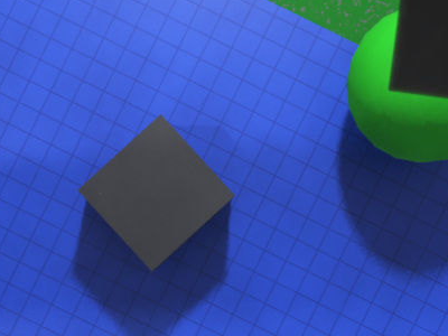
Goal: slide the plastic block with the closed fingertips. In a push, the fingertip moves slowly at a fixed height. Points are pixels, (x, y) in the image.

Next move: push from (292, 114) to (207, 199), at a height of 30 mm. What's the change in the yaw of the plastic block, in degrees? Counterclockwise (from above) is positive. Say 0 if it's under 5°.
-19
